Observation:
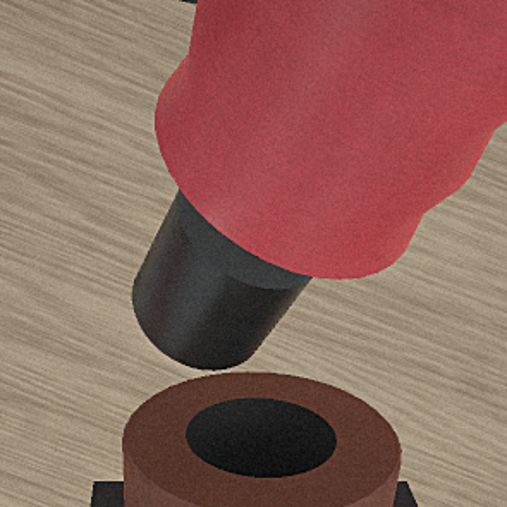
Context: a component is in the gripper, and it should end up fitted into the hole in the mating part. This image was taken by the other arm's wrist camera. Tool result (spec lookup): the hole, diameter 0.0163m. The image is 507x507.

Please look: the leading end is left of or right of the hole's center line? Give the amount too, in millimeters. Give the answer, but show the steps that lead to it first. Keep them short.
Leading end at (196, 314), hole at (260, 435)
Gap along the axis ≈ 12.9 mm
Pushed straight in, it lands at (193, 422)
Its miss has a component of 67.6 px left
Scale that way ≈ 9.12 px/mm
Offset = 67.6 / 9.12 = 7.4 mm
Answer: 7.4 mm left

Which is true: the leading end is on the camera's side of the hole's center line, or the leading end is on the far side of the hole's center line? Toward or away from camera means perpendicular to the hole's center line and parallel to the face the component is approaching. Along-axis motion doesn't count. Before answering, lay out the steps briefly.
Leading end at (196, 314), hole at (260, 435)
Gap along the axis ≈ 12.9 mm
Pushed straight in, it lands at (193, 422)
Its miss has a component of 9.6 px away from the camera
Scale that way ≈ 4.77 px/mm
Offset = 9.6 / 4.77 = 2.0 mm
Answer: far side

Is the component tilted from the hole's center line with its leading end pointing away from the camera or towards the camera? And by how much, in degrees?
26° away

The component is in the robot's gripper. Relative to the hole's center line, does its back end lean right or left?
right

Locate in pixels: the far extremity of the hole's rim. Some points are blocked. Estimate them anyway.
(260, 398)

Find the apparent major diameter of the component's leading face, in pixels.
133

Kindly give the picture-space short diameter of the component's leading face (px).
97

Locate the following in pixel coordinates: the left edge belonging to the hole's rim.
(185, 431)

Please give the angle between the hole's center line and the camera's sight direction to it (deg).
58

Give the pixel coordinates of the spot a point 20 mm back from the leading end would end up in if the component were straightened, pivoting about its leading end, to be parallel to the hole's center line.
(200, 101)
